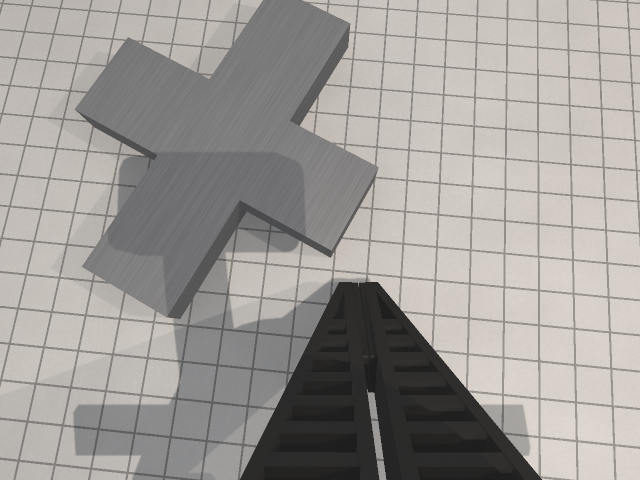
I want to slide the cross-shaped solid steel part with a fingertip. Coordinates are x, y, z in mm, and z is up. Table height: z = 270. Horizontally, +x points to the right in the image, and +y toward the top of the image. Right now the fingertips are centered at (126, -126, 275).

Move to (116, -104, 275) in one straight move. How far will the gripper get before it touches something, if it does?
About 10 mm

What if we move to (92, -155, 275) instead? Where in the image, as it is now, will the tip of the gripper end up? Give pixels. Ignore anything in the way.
(235, 405)

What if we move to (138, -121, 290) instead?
(409, 273)

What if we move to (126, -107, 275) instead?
(356, 231)

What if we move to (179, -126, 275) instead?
(542, 297)

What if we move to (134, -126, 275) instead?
(386, 297)

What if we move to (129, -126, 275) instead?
(365, 297)
